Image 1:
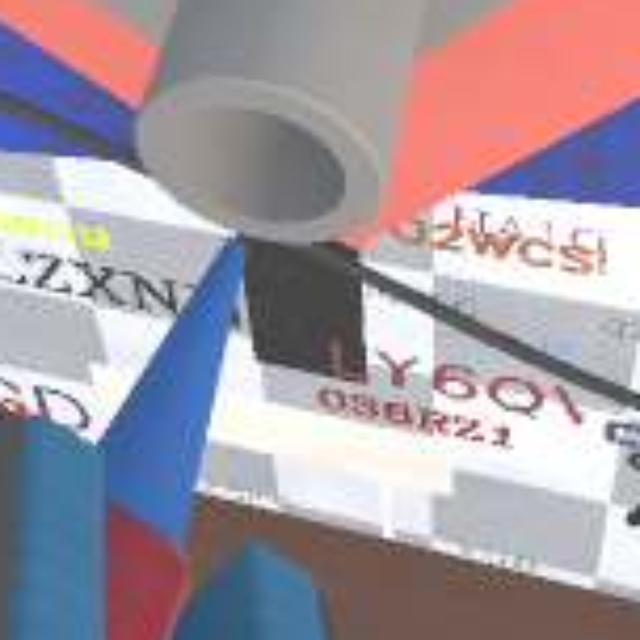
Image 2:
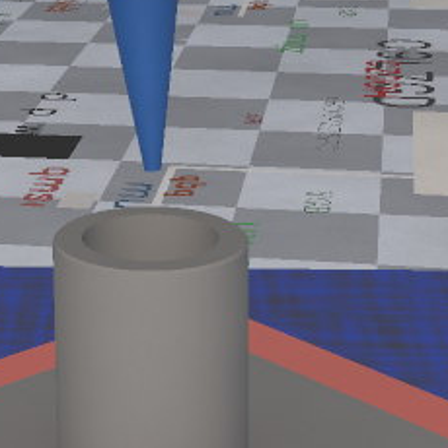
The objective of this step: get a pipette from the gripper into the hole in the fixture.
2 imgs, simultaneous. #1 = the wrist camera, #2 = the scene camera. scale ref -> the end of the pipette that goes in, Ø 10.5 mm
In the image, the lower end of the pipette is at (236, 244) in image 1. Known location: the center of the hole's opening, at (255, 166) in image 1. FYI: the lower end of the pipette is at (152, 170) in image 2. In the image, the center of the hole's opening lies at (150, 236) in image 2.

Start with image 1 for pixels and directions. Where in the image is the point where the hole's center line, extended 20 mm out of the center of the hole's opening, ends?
(203, 352)
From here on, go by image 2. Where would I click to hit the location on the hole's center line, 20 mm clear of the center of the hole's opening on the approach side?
(148, 87)
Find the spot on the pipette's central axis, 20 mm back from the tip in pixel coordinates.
(143, 14)
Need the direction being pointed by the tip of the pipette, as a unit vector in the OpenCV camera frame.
[0.06, 1.00, 0.08]
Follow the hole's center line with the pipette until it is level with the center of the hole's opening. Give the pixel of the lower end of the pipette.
(153, 238)
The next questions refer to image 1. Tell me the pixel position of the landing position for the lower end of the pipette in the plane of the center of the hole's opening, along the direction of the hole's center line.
(259, 164)
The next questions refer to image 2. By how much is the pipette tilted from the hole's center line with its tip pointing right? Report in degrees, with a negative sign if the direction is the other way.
+3
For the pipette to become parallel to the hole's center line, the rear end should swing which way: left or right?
Right
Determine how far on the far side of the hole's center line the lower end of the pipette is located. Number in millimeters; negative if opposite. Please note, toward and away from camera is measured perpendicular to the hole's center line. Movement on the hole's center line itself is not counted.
-0.5
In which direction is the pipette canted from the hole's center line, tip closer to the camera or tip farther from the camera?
Closer
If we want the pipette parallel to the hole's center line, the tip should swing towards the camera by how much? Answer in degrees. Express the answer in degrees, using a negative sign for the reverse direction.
-8
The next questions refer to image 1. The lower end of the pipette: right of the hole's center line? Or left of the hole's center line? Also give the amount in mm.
Right, 0.3 mm
